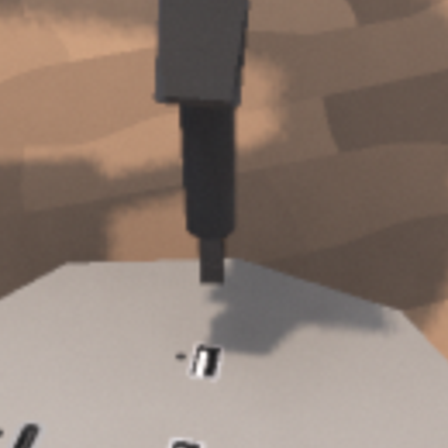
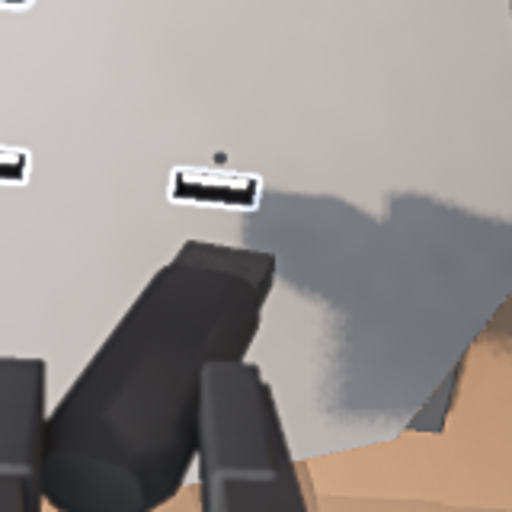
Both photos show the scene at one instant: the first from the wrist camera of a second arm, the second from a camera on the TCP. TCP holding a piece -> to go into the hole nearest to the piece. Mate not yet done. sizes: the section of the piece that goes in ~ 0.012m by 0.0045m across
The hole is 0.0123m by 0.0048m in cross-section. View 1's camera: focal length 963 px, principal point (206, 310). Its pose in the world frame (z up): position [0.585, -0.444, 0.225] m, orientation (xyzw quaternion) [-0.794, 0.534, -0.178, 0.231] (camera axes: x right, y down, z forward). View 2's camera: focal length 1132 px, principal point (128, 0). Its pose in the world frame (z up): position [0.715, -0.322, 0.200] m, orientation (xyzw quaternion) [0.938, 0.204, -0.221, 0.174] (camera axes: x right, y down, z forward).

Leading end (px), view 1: (213, 263)
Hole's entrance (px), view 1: (206, 361)
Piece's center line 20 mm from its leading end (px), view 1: (210, 182)
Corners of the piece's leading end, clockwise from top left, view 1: (202, 242), (225, 242), (224, 285), (200, 285)
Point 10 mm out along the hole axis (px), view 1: (211, 317)
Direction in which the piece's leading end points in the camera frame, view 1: [0.03, 0.69, 0.72]
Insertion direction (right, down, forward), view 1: [-0.10, 0.88, 0.46]
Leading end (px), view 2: (230, 262)
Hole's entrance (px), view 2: (215, 188)
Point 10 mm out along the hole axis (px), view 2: (219, 222)
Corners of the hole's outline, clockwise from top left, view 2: (176, 169), (257, 178), (253, 206), (172, 198)
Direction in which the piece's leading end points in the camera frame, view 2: [0.33, -0.19, 0.93]
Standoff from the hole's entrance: 21 mm
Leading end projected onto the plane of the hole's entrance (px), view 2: (219, 183)
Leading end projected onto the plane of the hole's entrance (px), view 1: (201, 359)
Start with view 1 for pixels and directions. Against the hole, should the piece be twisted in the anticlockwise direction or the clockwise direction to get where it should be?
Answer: clockwise
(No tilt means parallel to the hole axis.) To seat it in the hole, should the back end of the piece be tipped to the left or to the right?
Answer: right
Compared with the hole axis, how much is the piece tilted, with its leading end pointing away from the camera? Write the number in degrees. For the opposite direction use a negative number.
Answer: 19
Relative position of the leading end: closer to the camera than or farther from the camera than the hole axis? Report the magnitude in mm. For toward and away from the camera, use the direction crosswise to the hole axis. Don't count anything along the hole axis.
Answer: 1 mm farther
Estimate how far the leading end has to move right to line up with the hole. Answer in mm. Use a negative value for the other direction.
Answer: 1
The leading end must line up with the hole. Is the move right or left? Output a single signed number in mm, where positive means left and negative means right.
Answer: -1
